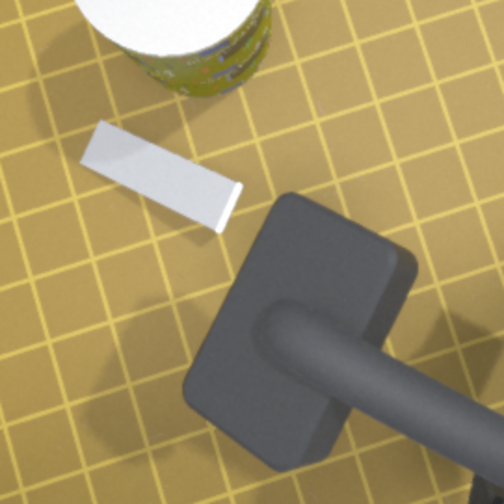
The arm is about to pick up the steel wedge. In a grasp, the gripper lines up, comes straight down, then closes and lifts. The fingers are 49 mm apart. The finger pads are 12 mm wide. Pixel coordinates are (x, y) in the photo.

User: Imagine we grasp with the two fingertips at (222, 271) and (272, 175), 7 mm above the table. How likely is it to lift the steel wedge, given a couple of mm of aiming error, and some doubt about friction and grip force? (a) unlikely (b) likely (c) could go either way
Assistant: c
